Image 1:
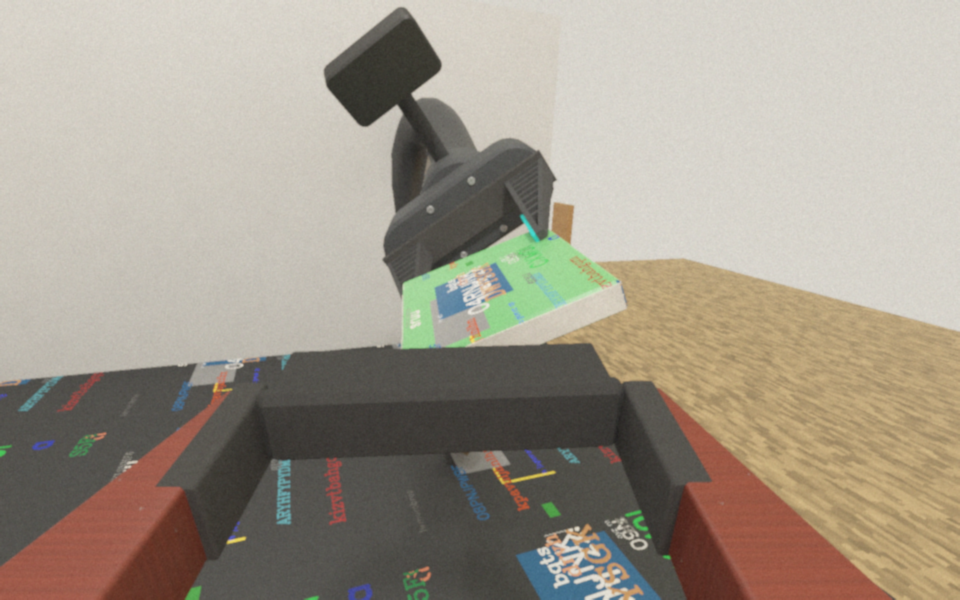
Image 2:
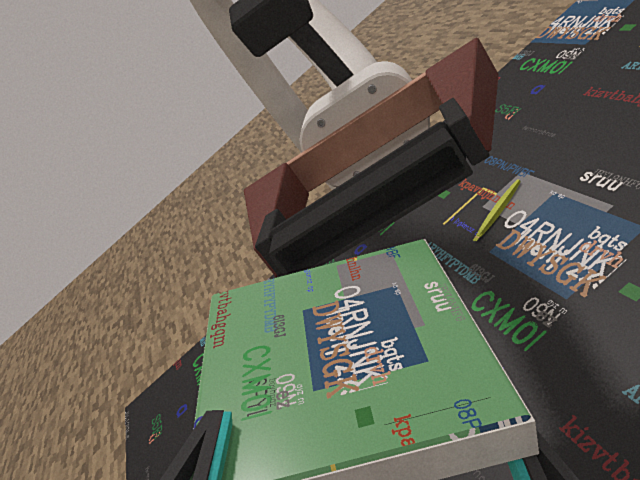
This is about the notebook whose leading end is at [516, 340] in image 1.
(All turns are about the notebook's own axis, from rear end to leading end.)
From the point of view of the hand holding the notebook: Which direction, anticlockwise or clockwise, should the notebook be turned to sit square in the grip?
Clockwise

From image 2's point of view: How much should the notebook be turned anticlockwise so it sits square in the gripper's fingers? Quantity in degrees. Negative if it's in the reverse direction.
-14

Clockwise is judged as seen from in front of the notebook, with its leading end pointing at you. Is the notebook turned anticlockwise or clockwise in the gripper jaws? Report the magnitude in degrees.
Clockwise, 14°
